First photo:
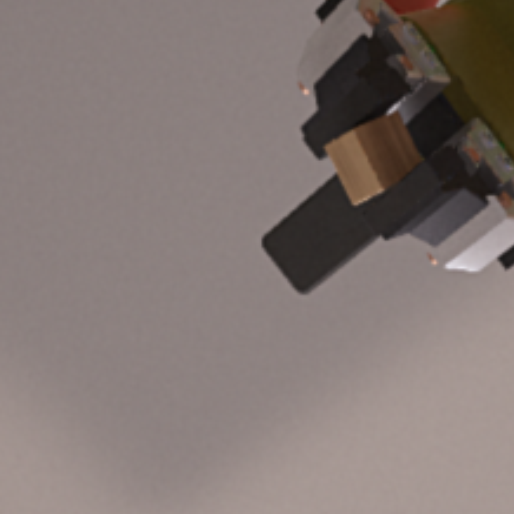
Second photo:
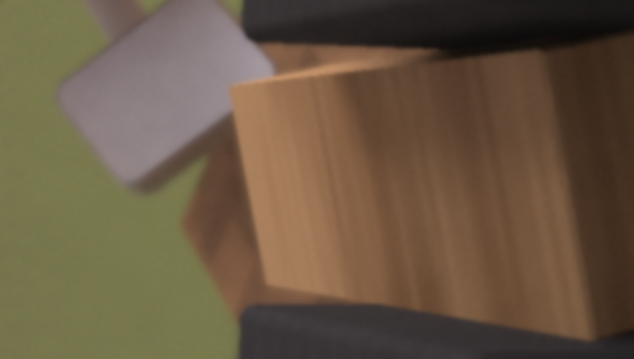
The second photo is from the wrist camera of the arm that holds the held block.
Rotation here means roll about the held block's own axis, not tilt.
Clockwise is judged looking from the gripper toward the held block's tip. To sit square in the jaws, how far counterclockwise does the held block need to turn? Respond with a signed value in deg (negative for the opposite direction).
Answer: -12
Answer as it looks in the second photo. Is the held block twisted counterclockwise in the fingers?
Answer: yes
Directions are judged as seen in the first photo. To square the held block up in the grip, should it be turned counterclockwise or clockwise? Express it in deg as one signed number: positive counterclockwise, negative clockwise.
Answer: 12
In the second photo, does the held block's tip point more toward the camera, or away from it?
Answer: away
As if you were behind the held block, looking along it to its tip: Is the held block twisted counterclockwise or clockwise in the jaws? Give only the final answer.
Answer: counterclockwise
